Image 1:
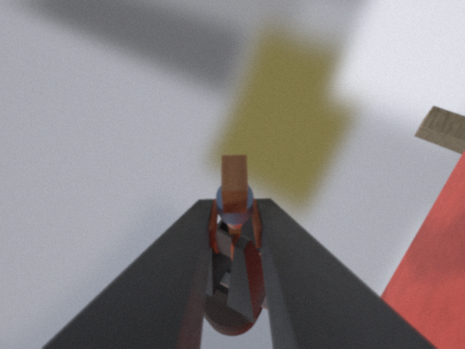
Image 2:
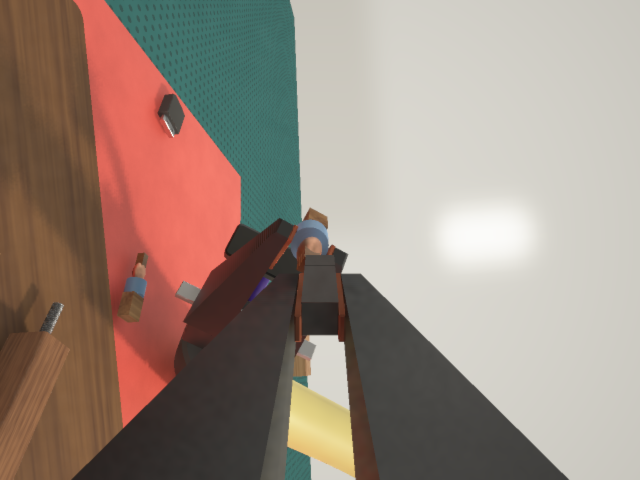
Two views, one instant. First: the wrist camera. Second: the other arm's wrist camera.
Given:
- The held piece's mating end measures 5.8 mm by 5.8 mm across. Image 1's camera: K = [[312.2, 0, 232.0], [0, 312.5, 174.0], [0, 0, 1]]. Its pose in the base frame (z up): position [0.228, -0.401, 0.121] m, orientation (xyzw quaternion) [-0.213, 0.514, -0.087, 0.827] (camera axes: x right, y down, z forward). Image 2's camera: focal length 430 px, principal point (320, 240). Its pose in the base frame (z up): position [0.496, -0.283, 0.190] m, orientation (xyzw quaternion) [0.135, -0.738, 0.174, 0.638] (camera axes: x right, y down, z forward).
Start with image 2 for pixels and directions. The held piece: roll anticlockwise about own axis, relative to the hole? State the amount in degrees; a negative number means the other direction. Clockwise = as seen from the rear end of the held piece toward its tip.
29

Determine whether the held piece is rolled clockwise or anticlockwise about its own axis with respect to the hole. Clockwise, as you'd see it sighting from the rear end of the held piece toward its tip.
anticlockwise

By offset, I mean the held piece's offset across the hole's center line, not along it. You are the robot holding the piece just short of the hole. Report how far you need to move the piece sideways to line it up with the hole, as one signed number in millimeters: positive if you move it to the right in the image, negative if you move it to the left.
+4.0 mm

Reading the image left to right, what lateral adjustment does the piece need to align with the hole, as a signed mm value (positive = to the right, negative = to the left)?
+4.0 mm
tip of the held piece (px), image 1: (235, 228)
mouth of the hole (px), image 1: (227, 225)
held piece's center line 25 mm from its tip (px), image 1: (234, 207)
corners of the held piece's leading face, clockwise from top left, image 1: (229, 222), (240, 222), (241, 234), (229, 234)
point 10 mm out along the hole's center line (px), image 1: (227, 217)
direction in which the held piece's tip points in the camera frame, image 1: [0.01, 0.51, 0.86]
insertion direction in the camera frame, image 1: [0.01, 0.51, 0.86]
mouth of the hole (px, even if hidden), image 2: (319, 268)
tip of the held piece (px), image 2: (308, 267)
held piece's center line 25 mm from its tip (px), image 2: (309, 244)
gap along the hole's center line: 0.2 mm
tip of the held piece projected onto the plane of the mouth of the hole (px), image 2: (308, 267)
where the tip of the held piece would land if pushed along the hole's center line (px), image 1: (235, 228)

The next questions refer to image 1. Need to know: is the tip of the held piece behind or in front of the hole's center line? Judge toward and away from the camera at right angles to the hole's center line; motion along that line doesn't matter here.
in front

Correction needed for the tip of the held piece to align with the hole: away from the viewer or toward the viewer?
away

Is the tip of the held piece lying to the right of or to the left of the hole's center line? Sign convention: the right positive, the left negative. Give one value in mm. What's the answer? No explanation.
3.6

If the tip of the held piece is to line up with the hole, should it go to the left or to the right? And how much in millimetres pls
left, 3.6 mm

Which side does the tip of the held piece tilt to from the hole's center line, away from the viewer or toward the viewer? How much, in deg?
0 degrees
